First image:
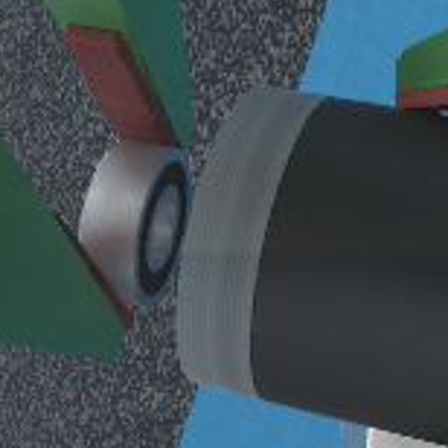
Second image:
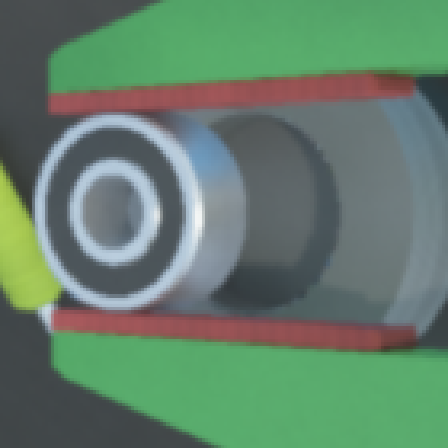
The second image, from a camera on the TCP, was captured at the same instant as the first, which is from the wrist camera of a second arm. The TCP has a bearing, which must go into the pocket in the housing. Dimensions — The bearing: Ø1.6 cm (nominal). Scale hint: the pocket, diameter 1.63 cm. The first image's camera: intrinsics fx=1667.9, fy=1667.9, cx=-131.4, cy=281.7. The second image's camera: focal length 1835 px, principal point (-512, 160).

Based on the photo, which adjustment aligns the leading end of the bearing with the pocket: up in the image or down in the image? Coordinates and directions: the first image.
up

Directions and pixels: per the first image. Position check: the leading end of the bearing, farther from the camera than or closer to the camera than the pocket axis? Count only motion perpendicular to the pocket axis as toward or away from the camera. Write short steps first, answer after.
The first image: leading end at (163, 228), pocket at (231, 235)
The second image: leading end at (159, 210), pocket at (244, 212)
Let g be the gap along the axis, d the offset away from the first image's camera, and s the offset downward in the first image
s ≈ 0.7 mm
In the first image it looks 6.6 mm out along the axis: 0.96 g - 0.27 d = 6.6
In the second image it looks 6.4 mm out along the axis: 0.58 g + 0.77 d + 0.27 s = 6.4
Solving: g = 7.5 mm, d = 2.4 mm
=> farther

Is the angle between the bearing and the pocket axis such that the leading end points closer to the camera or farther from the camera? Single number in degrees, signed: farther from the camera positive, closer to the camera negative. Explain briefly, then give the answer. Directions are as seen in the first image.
Leading end at (163, 228)
10 mm back along its center line: (69, 209)
If it were straight, that would be at (70, 209)
The difference has a component of 0.3 px closer to the camera
At about 3.56 px/mm, that's 0.3 / 3.56 = 0.1 mm
Its rear end leans asin(0.1 / 10) = 1° that way, so its leading end points farther from the camera
=> 1
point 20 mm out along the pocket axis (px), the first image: (40, 196)
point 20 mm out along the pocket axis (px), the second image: (79, 213)
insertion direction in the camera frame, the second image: [0.85, 0.01, 0.53]
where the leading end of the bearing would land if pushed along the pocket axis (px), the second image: (218, 210)
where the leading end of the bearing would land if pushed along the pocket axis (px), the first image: (236, 244)
